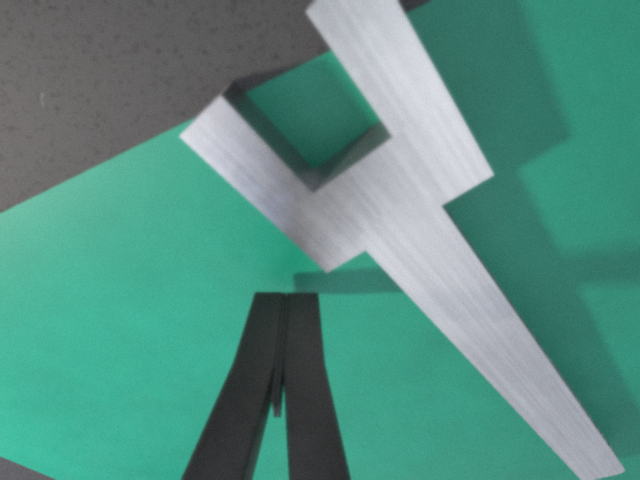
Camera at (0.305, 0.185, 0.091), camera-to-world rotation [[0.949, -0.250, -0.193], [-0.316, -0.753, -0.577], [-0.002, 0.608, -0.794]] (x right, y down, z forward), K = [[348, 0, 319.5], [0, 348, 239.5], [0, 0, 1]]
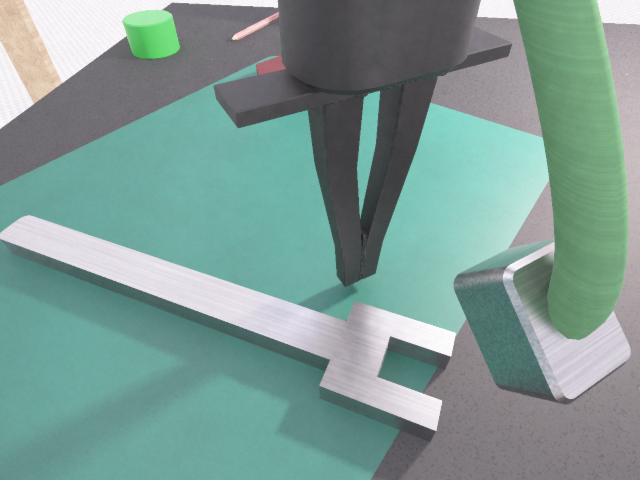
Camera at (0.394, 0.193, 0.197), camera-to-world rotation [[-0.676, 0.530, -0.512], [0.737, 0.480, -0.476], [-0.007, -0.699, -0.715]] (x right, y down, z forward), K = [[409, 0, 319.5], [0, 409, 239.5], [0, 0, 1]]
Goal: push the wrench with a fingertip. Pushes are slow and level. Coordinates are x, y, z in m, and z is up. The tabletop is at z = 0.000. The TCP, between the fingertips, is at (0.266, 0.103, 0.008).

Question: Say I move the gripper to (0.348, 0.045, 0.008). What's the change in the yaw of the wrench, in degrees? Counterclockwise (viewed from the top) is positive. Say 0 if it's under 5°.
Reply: 0

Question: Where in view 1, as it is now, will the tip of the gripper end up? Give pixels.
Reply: (534, 352)
